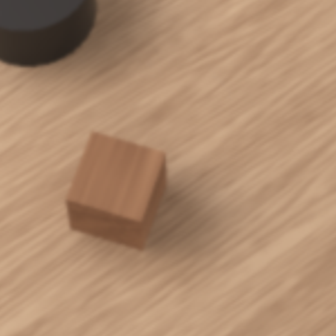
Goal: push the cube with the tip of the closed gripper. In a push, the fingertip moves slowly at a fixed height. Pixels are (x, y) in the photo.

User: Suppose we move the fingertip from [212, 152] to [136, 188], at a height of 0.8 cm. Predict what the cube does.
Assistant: It slides along with almost no turn.
